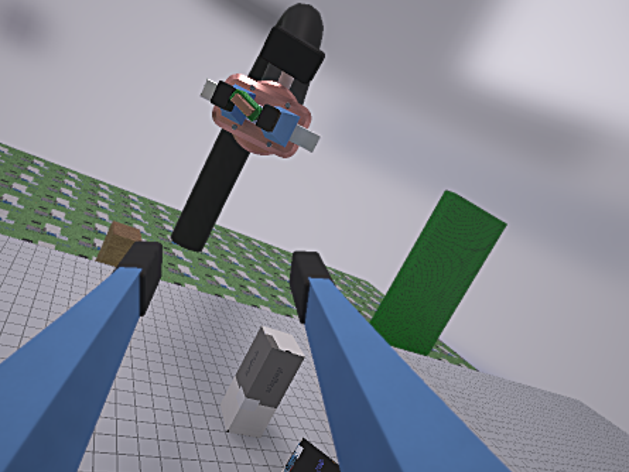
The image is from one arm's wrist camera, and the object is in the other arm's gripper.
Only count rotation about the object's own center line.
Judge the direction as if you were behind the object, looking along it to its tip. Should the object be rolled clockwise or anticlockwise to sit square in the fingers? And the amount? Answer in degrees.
19° clockwise
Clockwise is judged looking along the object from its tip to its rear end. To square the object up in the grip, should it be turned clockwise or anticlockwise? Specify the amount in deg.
19° anticlockwise
